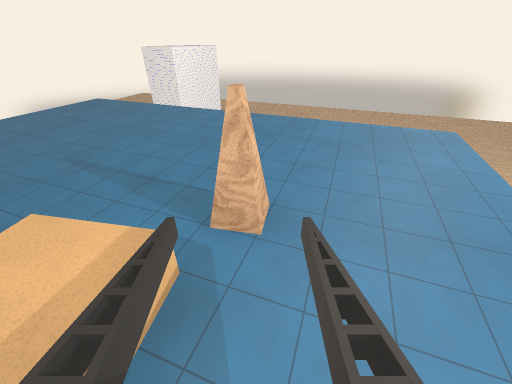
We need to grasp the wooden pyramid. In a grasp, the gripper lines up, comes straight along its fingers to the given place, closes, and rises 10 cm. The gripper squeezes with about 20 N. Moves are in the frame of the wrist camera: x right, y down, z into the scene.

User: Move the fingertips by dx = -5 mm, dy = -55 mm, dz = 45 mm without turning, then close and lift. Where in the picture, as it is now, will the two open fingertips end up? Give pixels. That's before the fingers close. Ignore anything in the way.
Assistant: (189, 147) and (284, 147)

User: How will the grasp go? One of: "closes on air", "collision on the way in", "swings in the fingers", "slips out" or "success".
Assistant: success

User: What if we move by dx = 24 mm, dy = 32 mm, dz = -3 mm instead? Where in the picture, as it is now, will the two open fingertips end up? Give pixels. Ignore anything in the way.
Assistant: (215, 283) and (343, 283)

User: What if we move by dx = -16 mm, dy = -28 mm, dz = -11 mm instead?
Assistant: (140, 177) and (276, 177)

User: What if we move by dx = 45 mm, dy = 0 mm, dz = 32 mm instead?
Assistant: (253, 220) and (355, 219)
